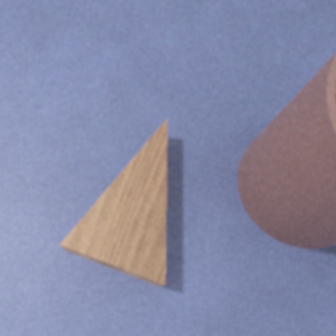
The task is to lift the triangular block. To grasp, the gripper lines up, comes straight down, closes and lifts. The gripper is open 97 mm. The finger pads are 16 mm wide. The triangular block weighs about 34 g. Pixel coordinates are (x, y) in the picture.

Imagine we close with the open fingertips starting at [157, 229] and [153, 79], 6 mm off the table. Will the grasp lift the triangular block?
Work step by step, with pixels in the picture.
Way in: a finger hits the triangular block at [150, 223].
Answer: No.
